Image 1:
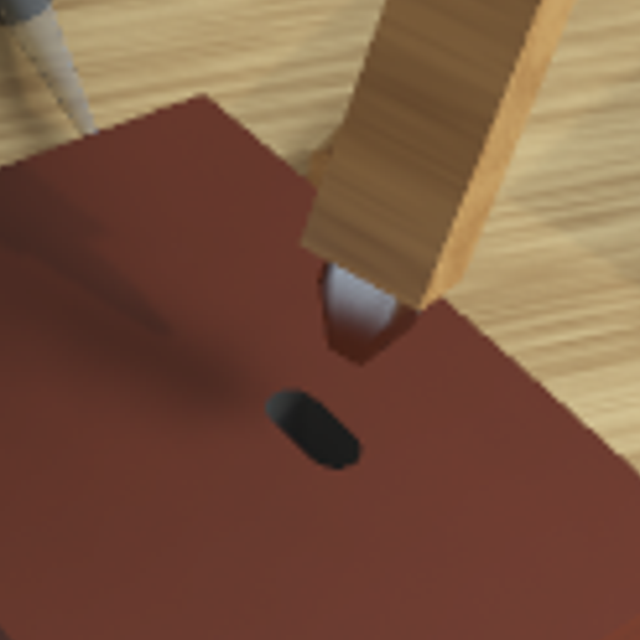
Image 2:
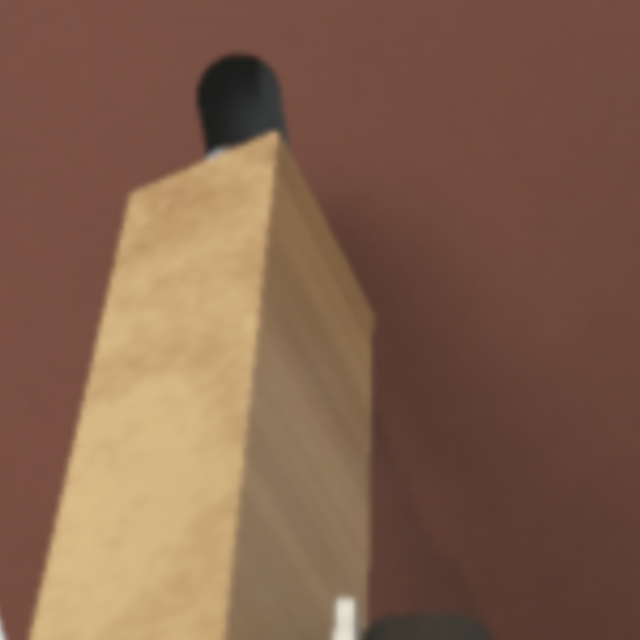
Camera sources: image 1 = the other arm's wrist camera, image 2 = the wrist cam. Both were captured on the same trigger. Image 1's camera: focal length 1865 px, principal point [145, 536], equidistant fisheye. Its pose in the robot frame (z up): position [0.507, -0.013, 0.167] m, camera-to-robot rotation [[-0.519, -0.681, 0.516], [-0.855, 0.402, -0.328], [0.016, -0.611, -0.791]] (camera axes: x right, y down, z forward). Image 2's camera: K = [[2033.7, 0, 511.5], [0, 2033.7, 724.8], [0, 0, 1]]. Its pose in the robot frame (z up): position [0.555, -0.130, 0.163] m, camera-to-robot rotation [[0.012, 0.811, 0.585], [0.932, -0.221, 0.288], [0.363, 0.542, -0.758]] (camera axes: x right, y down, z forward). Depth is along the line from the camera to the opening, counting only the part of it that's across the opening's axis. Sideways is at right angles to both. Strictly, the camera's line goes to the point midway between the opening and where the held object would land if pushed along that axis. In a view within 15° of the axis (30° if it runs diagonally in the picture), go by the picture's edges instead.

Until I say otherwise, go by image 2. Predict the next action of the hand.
Swing the gripped component's rear end 14 degrees right, pivoting on its leading end. Twist it 18 degrees clockwise, as seen from its rear end. Move the gripped component 2 mm away from the camera. Then guide it straight in.
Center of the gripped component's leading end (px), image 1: [346, 353]
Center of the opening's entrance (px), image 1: [313, 428]
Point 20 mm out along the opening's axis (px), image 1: [344, 286]
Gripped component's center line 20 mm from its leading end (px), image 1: [411, 183]
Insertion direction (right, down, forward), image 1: [-0.09, 0.65, 0.76]
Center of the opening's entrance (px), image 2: [246, 138]
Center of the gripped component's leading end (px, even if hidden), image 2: [263, 178]
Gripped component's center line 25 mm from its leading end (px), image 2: [241, 367]
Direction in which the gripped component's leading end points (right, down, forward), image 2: [-0.04, -0.64, 0.77]
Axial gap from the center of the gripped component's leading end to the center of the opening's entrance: 12 mm
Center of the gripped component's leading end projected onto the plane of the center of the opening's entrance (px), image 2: [232, 120]
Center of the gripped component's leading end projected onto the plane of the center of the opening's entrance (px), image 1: [328, 434]
